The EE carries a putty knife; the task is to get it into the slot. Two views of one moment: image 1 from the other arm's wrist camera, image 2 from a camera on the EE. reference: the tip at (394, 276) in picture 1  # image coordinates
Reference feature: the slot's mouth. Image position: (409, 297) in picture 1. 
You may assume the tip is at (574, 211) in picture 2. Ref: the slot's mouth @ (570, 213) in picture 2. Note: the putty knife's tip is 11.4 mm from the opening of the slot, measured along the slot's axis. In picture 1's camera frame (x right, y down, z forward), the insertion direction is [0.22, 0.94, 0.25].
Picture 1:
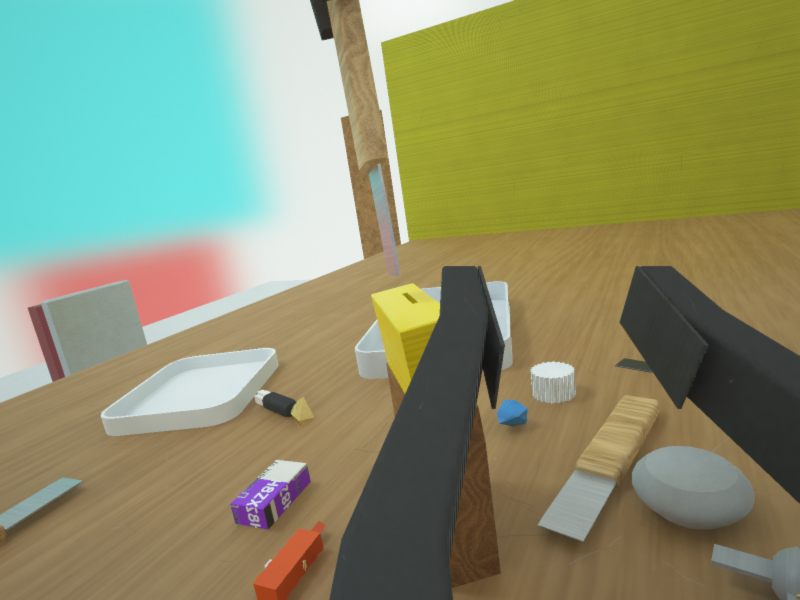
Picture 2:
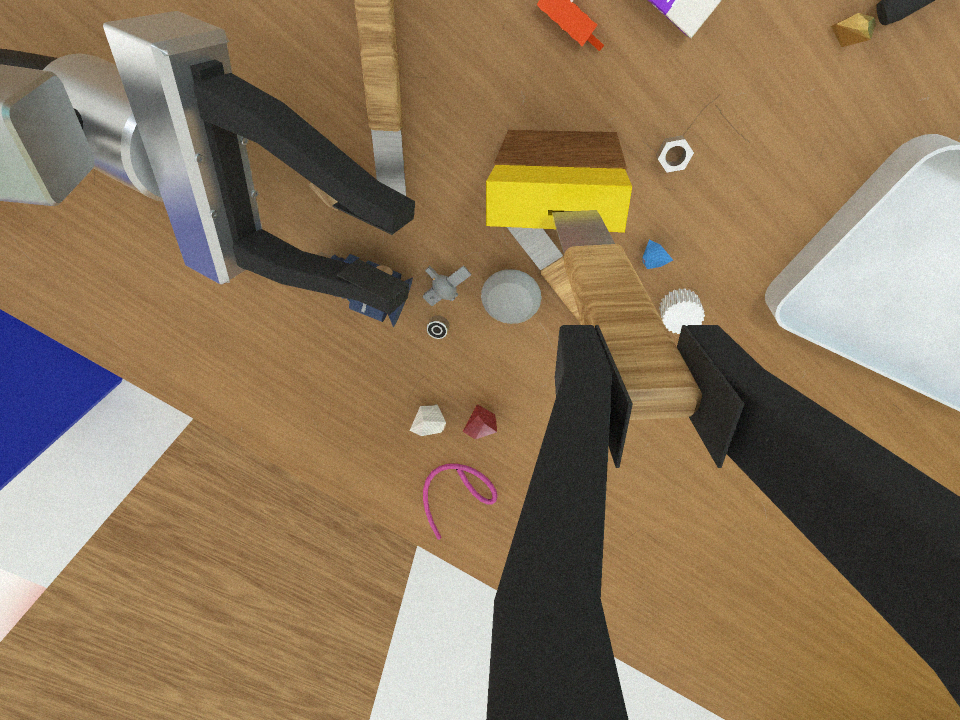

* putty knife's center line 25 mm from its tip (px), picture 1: (384, 221)
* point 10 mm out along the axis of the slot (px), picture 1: (404, 277)
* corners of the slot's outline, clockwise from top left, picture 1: (401, 293), (407, 292), (418, 302), (412, 304)
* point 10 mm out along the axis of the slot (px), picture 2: (571, 219)
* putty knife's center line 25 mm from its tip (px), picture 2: (582, 232)
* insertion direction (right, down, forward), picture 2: [0.15, -0.54, 0.83]
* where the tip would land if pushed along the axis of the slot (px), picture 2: (574, 205)
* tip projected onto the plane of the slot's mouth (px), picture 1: (400, 299)
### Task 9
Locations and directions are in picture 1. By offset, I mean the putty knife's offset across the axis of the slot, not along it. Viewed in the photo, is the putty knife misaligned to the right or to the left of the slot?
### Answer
Left
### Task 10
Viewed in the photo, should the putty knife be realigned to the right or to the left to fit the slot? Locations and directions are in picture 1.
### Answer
Right
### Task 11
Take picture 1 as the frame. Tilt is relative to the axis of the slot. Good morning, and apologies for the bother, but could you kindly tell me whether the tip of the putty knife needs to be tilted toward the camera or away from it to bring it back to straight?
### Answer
Away
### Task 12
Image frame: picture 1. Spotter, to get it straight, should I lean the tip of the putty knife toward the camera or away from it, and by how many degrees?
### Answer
Away from the camera, 8.9°
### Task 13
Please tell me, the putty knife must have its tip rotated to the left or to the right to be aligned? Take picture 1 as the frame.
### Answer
To the right.
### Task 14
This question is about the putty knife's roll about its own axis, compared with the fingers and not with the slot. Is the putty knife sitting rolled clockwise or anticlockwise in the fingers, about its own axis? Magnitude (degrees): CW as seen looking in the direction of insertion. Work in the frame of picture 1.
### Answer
anticlockwise, 3.5°
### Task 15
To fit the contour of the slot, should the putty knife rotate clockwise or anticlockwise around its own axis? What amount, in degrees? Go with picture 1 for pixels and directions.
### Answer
clockwise, 3.2°
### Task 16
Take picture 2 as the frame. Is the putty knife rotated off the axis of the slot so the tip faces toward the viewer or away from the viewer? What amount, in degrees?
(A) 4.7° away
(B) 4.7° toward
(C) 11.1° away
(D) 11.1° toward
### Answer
B
